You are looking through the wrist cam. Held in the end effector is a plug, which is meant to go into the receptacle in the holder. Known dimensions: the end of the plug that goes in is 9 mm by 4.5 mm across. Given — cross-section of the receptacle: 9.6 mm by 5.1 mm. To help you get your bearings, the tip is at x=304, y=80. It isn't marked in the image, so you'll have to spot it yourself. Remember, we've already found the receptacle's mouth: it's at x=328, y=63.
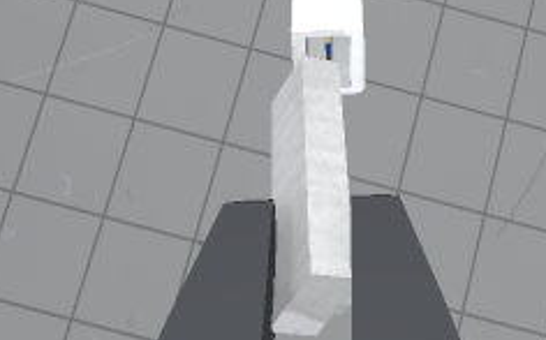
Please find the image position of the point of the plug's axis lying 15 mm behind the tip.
x=310, y=216

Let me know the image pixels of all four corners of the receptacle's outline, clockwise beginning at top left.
x=305, y=37, x=350, y=35, x=351, y=87, x=308, y=89

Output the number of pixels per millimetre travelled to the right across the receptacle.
8.7

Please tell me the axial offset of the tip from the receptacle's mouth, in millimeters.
1

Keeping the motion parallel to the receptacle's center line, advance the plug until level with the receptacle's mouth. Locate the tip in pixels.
x=304, y=75

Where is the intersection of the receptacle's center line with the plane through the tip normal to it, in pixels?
x=328, y=67

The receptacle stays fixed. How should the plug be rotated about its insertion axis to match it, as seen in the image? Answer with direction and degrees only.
counterclockwise 25 degrees

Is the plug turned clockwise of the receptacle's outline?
Yes.

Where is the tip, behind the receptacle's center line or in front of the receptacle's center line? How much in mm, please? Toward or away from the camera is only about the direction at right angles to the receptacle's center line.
2 mm behind

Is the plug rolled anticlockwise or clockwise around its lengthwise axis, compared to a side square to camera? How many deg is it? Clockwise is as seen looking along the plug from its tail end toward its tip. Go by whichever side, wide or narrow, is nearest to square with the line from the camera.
24° clockwise

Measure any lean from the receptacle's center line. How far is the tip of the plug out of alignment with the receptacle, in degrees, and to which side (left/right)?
3 degrees, left

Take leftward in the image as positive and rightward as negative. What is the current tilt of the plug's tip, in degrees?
3°

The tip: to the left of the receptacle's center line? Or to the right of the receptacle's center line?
Left

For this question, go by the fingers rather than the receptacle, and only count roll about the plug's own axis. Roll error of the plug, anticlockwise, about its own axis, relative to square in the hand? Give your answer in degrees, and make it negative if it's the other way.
-25
